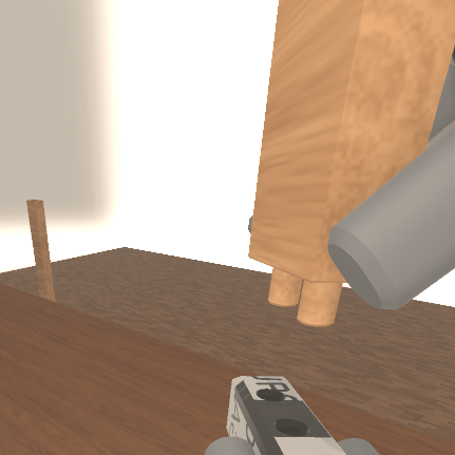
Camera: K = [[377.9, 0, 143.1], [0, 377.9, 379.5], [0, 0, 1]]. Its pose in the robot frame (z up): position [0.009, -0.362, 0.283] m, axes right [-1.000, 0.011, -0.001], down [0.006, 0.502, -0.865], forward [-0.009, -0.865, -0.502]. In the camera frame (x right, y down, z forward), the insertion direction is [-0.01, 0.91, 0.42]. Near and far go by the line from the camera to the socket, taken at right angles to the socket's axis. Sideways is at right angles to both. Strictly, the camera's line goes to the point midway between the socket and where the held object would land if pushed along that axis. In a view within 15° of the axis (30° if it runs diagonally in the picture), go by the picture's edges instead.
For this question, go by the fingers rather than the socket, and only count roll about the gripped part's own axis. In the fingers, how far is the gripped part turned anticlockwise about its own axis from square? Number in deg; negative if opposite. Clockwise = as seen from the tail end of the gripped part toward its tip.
3
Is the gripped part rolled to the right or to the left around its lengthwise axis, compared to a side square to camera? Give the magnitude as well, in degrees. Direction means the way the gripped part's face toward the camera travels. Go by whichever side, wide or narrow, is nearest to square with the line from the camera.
right, 26 degrees
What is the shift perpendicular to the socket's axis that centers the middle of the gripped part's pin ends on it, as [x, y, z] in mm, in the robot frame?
[-0.3, 0.0, 0.0]
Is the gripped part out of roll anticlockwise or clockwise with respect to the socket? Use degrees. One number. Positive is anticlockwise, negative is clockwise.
4
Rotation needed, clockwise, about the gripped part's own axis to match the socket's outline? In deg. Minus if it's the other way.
4
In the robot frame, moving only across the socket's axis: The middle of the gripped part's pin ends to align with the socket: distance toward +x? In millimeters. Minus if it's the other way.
-0.3
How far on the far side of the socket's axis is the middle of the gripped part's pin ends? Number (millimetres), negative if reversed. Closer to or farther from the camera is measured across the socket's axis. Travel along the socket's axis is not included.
-0.1
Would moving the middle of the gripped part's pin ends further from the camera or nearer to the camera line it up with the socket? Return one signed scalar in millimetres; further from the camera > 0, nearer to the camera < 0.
0.1
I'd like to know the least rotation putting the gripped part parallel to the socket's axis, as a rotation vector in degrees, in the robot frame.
[0, 0, 0]
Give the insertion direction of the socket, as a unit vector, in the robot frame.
[0.01, 0.09, -1.00]
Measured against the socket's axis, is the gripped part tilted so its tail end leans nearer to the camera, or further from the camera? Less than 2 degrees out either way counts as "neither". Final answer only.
neither
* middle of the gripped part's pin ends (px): (297, 312)
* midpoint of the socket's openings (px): (280, 409)
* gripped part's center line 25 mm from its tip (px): (318, 197)
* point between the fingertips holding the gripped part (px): (296, 257)
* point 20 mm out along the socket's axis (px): (293, 339)
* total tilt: 0 degrees
